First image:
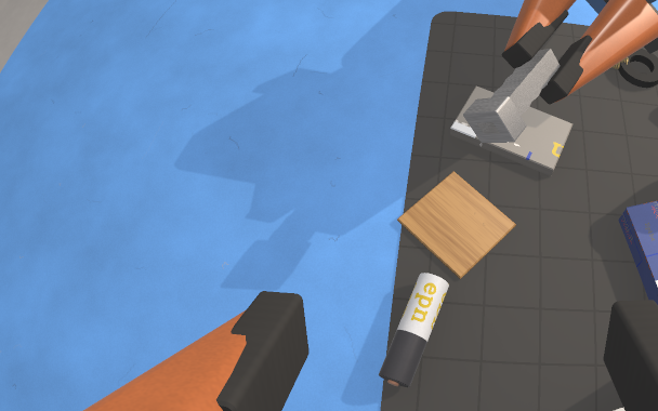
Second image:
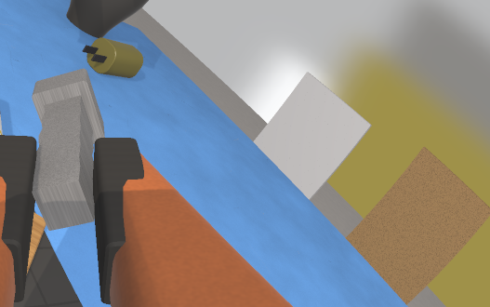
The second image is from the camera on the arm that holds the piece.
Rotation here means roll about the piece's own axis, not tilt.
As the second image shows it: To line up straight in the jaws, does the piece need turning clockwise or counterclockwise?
clockwise

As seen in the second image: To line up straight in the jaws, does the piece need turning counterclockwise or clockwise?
clockwise

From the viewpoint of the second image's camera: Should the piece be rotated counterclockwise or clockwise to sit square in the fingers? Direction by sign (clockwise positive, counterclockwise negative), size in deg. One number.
19
